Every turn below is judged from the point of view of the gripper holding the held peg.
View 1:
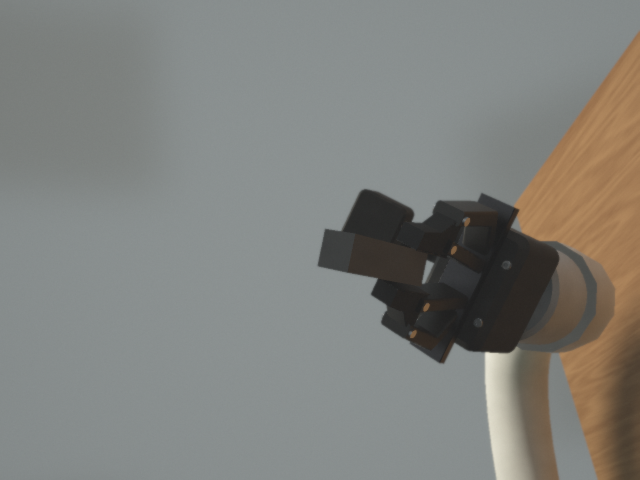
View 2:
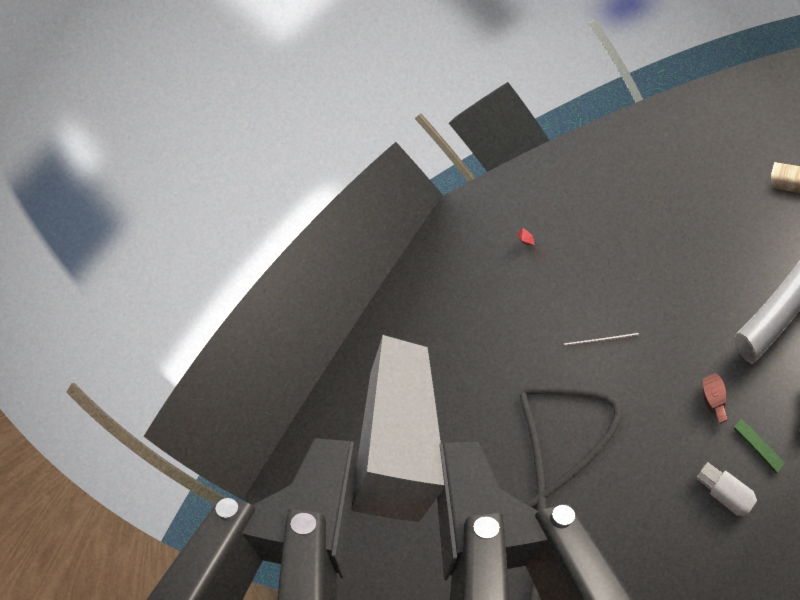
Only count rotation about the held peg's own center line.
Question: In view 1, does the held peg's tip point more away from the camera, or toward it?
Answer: toward
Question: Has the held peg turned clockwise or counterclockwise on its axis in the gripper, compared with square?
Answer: clockwise
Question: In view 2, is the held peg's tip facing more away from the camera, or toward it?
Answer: away
